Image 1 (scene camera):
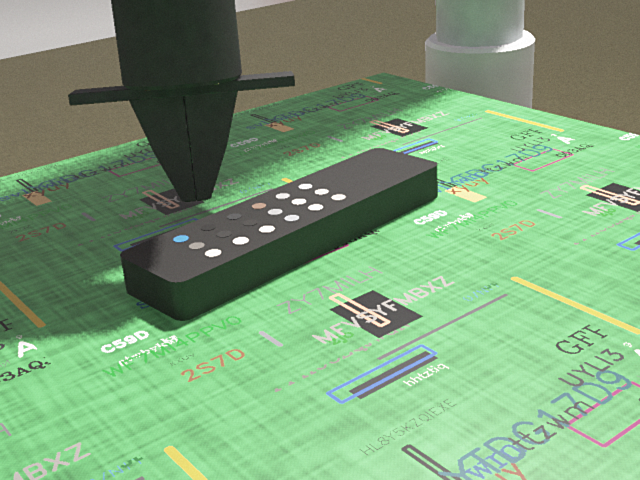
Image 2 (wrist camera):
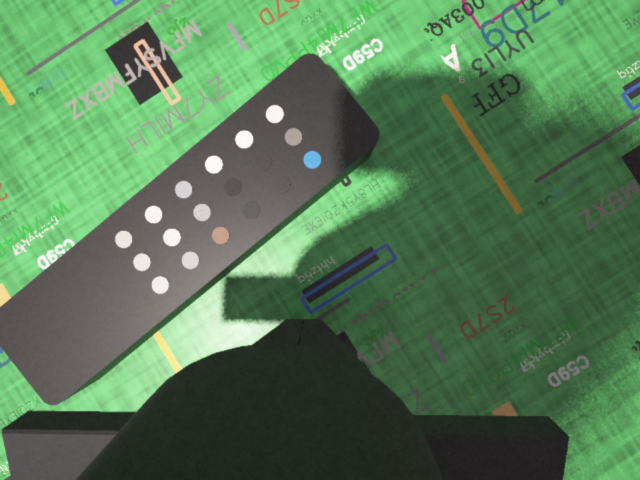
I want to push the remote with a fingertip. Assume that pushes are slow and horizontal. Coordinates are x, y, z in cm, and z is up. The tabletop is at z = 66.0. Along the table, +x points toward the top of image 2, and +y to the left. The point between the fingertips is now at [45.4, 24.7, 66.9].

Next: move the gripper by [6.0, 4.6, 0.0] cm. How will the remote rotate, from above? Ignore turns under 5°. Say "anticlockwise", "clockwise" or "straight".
anticlockwise

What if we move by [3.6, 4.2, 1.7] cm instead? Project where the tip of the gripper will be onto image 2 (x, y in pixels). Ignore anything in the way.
[189, 250]
